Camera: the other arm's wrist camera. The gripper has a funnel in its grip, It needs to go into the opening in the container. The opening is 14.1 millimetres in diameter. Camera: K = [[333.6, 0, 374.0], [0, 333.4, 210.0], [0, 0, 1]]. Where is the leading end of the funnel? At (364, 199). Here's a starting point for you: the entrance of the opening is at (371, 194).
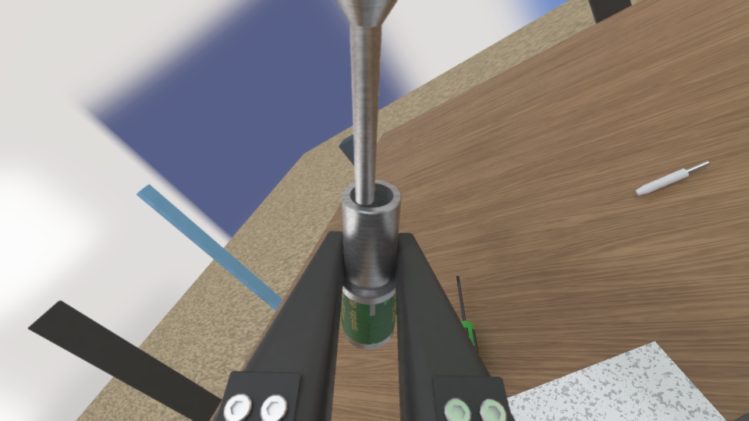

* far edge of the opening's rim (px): (371, 182)
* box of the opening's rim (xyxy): [349, 182, 393, 207]
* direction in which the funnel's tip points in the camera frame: [-0.02, 0.80, 0.60]
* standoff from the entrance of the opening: 2 mm
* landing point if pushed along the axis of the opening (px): (364, 204)

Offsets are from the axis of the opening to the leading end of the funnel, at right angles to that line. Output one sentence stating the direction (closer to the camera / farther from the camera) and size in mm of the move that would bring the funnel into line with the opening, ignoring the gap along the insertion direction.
Move it 5 mm farther from the camera.

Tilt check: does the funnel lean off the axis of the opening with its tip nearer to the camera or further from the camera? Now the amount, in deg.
0°
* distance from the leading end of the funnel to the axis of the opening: 6 mm
